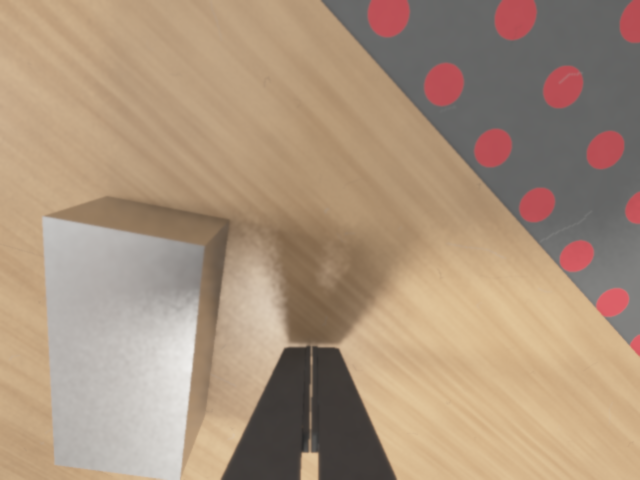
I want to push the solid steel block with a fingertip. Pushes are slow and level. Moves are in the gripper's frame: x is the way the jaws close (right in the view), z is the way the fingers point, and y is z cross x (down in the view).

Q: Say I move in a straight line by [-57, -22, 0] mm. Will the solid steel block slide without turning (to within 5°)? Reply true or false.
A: false

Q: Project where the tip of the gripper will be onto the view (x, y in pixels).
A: [116, 285]

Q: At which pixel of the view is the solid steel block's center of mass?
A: [143, 340]

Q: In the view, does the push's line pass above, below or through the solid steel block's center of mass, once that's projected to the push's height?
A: Above it

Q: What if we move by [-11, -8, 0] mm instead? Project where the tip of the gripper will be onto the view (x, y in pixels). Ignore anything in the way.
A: [276, 331]
